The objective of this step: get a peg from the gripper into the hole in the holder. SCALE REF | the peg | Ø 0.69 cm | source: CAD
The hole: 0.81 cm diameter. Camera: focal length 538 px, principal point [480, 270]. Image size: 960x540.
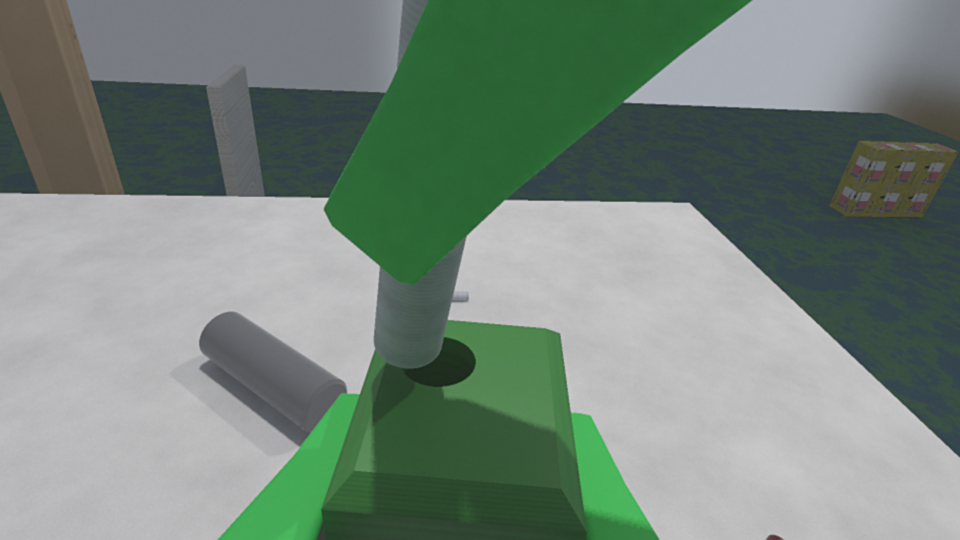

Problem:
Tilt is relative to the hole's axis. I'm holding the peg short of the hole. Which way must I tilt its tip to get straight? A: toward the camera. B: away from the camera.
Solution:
A
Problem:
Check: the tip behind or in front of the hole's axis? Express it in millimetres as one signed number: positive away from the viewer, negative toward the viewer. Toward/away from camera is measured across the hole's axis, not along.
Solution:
-1
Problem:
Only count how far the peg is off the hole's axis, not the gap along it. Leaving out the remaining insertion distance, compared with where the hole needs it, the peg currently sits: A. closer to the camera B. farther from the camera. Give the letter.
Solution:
A
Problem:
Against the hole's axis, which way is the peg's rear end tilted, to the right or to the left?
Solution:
right
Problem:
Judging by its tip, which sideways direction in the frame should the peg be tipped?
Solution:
Right
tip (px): [408, 340]
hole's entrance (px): [438, 360]
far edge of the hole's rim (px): [437, 336]
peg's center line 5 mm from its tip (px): [413, 307]
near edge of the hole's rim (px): [438, 386]
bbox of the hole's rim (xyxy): [399, 336, 475, 386]
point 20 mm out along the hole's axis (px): [445, 184]
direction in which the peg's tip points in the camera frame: [-0.19, 0.71, 0.68]
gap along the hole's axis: 4 mm
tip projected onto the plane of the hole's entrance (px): [408, 368]
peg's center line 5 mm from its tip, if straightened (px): [408, 299]
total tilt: 14°
